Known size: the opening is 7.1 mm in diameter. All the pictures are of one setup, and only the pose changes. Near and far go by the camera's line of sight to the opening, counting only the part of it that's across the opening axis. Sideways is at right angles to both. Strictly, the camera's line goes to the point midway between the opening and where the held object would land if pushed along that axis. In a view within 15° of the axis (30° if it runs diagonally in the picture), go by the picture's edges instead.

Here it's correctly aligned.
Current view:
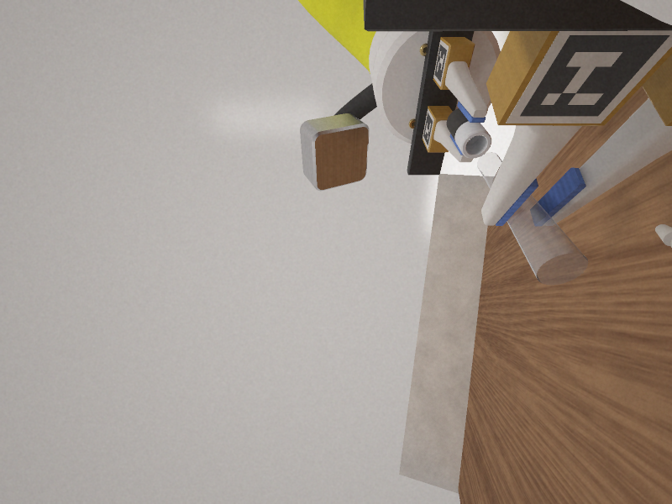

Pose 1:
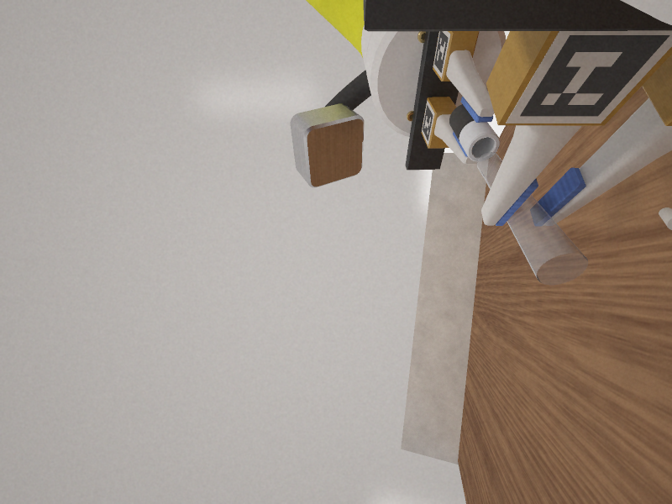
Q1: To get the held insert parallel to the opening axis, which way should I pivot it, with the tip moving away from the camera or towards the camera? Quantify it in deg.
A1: 4° towards
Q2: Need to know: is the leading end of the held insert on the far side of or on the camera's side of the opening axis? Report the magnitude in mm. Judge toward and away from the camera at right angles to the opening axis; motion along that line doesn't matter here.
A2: 3 mm to the far side
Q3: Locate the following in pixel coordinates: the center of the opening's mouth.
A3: (483, 148)
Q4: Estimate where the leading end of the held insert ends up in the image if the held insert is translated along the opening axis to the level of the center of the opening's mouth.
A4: (485, 157)

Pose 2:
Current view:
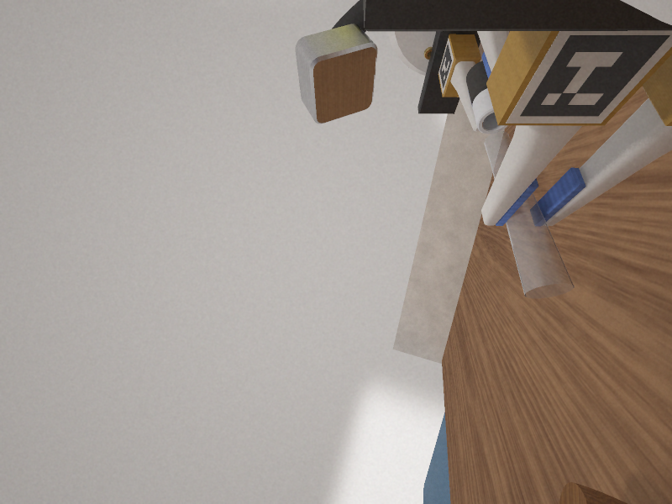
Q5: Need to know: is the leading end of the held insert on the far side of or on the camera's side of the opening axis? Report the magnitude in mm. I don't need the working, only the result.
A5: 1 mm to the far side
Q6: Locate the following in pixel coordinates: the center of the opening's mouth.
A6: (495, 121)
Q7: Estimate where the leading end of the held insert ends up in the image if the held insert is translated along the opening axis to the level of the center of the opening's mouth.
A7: (492, 124)

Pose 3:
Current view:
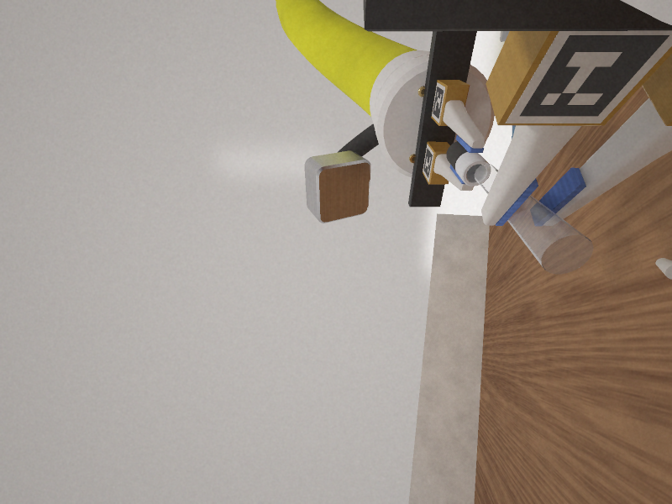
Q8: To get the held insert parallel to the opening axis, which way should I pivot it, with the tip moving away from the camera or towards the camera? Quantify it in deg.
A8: 2° towards
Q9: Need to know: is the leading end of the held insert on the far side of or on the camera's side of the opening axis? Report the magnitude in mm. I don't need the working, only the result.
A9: 4 mm to the camera's side
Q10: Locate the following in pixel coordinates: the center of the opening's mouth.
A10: (476, 173)
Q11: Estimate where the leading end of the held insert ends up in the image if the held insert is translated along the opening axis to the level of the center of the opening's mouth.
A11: (475, 162)

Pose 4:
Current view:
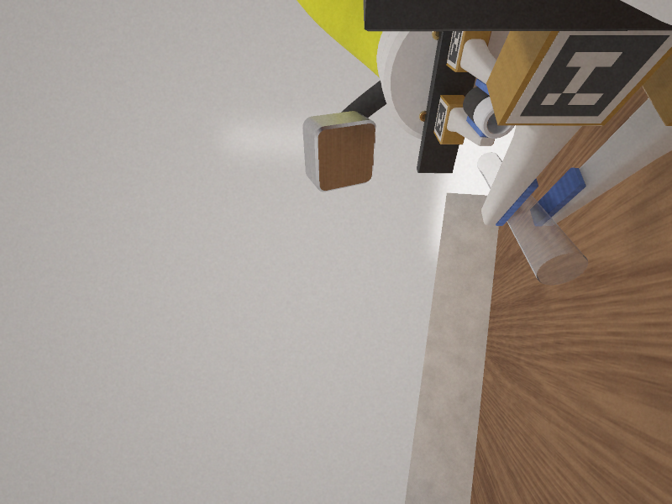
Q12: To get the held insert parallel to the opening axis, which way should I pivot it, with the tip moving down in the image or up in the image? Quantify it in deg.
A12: 4° down
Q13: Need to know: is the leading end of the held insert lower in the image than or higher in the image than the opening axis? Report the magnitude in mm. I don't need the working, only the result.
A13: 12 mm lower
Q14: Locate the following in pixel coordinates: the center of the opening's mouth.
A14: (499, 122)
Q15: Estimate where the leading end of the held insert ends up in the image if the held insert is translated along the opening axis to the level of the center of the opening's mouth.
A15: (486, 159)

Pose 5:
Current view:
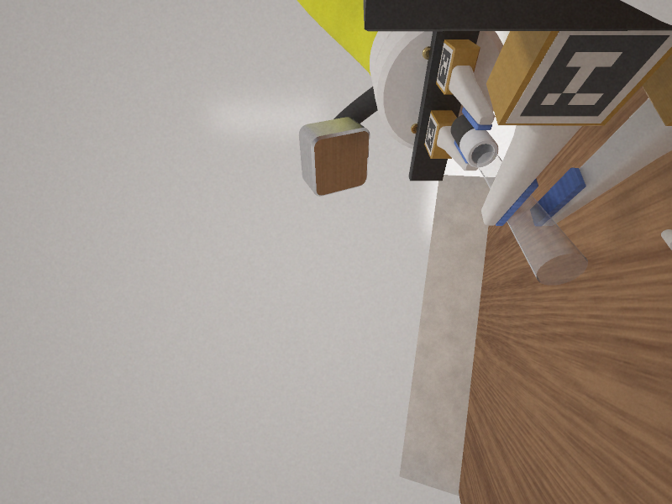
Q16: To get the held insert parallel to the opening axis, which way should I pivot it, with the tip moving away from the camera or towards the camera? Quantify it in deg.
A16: 0°
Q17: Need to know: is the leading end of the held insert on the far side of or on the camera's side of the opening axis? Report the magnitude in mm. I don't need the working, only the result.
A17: 0 mm
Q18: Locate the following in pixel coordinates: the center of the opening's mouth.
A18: (482, 154)
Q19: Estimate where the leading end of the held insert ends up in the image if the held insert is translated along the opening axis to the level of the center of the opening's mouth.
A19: (482, 154)

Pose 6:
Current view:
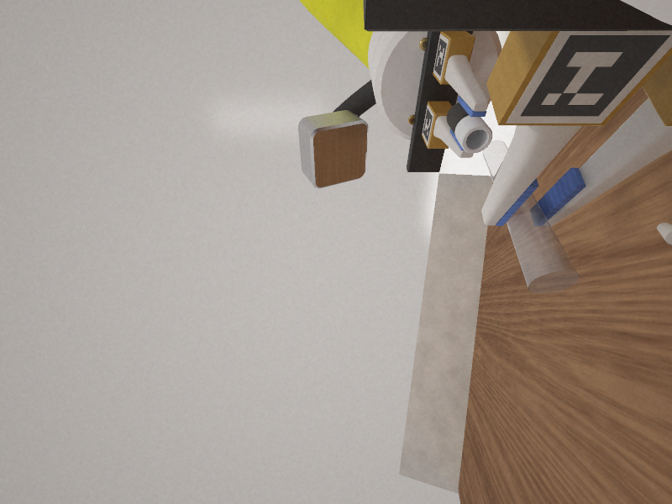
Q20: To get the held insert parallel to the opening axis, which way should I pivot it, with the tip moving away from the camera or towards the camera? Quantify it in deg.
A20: 7° away
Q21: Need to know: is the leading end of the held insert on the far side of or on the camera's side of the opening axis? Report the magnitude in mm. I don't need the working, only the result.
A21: 1 mm to the camera's side
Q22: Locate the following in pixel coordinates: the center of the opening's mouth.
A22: (477, 140)
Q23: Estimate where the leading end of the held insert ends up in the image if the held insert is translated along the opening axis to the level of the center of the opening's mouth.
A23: (481, 133)
